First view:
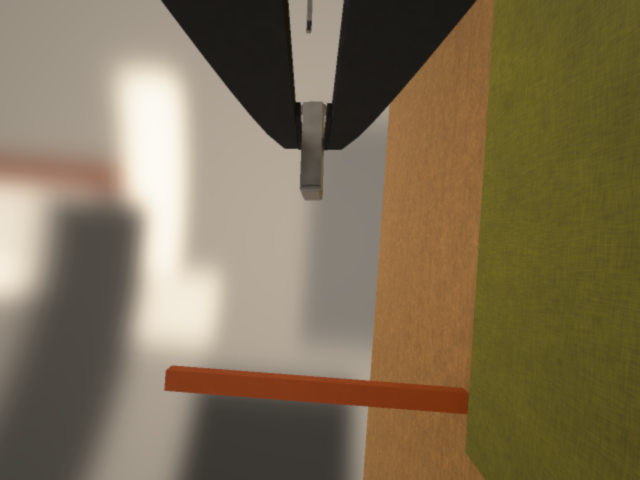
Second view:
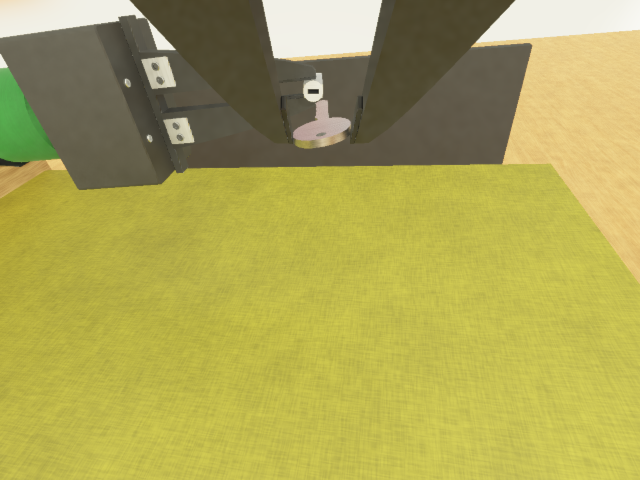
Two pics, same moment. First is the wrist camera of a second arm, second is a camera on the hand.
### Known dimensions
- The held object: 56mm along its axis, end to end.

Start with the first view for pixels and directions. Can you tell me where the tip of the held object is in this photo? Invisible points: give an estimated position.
[308, 31]
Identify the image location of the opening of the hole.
[314, 110]
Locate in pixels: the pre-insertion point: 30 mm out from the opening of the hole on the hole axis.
[316, 46]
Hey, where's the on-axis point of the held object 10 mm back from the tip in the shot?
[309, 12]
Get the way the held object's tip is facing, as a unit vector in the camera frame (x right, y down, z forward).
[-0.03, 0.98, -0.19]
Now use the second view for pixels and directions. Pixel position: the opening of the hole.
[313, 91]
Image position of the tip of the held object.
[321, 102]
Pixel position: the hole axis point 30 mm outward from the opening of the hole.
[313, 104]
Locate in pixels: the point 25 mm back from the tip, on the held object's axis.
[321, 117]
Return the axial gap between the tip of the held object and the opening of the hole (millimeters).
41.3
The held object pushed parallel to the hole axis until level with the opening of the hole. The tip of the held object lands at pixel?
[320, 84]
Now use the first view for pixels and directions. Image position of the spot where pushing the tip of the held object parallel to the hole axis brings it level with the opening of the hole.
[305, 116]
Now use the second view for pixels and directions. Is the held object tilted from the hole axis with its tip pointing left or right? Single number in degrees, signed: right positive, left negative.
1
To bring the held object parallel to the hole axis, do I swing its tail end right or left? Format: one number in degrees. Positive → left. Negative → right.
-1
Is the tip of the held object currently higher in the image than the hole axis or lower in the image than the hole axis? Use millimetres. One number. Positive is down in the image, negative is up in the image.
-4.0
